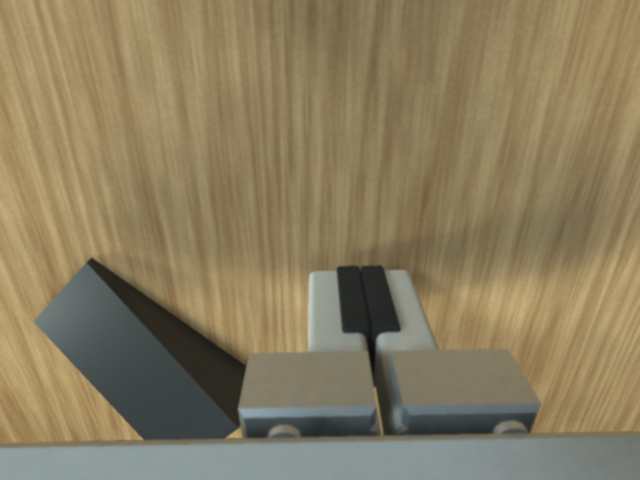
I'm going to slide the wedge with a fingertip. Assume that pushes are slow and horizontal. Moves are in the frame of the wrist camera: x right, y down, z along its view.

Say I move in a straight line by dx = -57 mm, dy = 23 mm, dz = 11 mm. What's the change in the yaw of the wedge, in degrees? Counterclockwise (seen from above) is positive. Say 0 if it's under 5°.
0

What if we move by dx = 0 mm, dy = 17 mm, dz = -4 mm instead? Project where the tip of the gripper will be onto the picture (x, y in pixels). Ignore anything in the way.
[360, 354]

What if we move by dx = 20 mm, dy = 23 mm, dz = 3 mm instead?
[425, 368]

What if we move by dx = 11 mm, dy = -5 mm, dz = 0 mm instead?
[398, 273]
